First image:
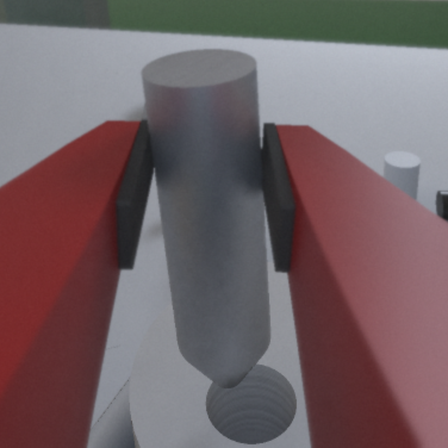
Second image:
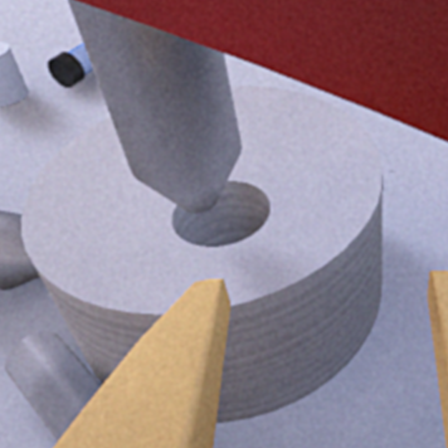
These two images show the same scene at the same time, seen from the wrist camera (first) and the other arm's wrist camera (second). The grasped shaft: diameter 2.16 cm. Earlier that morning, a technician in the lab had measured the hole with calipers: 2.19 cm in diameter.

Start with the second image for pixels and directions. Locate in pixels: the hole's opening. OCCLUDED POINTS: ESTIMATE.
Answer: [221, 211]
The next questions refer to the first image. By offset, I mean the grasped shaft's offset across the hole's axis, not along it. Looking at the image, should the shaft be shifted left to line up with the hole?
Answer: No
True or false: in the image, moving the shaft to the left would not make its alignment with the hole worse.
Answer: False
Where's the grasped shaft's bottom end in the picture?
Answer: [228, 375]
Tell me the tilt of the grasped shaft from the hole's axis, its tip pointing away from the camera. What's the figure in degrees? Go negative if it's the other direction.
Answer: 0
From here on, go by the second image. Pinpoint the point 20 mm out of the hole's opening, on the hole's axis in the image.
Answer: [204, 137]
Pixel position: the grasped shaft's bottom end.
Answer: [199, 202]
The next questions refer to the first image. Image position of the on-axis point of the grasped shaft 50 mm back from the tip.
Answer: [211, 195]
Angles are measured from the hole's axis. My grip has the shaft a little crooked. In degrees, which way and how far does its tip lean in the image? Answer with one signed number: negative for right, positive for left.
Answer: -2°
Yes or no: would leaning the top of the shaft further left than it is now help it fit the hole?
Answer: no
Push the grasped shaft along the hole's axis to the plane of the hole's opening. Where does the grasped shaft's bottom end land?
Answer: [229, 397]
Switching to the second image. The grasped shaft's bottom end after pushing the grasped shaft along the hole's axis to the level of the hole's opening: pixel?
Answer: [206, 226]
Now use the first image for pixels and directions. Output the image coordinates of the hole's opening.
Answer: [251, 400]
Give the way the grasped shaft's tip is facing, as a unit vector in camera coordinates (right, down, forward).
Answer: [0.07, 0.93, 0.36]
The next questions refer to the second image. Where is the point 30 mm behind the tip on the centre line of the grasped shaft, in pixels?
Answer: [164, 75]
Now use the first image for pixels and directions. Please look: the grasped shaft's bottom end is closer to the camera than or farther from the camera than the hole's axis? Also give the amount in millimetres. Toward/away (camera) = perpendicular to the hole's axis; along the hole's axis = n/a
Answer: Farther, 1.1 mm
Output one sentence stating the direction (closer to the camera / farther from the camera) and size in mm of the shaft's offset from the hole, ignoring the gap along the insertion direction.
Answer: The shaft is 1.1 mm farther from the camera.
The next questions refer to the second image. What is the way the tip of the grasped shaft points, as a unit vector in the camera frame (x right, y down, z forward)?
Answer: [0.04, 0.74, 0.67]
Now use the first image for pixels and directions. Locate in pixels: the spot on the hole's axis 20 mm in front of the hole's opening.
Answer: [248, 336]
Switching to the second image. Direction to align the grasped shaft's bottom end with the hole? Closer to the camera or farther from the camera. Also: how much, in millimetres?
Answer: Farther, 3.6 mm
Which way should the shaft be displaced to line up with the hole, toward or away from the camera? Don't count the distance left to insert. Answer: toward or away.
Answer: away
